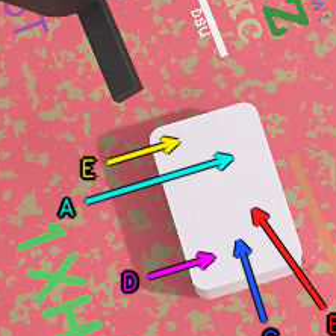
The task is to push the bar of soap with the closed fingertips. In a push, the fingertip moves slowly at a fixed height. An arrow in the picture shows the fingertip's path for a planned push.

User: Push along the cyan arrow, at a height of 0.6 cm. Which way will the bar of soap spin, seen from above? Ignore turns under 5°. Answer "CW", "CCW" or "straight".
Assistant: CW

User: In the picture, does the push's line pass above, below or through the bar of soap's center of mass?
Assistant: Above it

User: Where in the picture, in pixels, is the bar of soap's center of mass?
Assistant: [226, 201]

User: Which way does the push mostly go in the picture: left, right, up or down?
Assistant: right

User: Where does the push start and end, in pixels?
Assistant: From [87, 201] to [230, 158]
